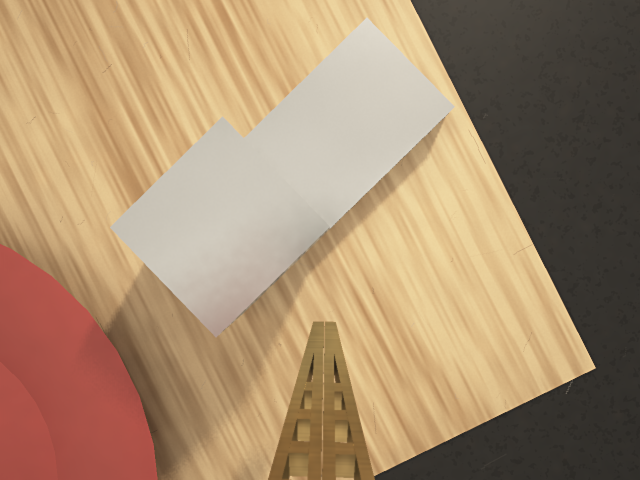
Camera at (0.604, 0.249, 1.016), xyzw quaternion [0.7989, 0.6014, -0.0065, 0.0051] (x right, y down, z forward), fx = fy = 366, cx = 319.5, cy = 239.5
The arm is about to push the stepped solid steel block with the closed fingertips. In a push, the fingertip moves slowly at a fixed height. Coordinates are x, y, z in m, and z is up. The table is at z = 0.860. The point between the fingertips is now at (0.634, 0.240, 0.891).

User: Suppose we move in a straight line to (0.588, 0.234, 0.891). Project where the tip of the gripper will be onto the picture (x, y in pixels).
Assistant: (269, 205)

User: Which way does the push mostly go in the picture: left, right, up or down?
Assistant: up

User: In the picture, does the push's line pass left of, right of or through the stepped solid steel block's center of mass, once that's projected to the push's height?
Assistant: Through it

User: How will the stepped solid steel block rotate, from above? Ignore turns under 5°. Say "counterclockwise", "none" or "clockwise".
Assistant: none
